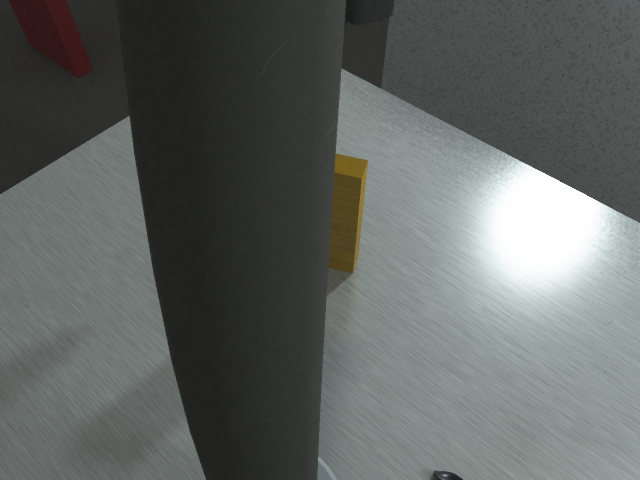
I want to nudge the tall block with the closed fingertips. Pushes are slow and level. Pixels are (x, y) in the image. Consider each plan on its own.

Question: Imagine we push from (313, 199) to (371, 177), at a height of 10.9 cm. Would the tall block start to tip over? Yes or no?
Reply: Yes

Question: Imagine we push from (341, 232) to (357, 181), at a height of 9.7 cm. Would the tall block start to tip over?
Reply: Yes
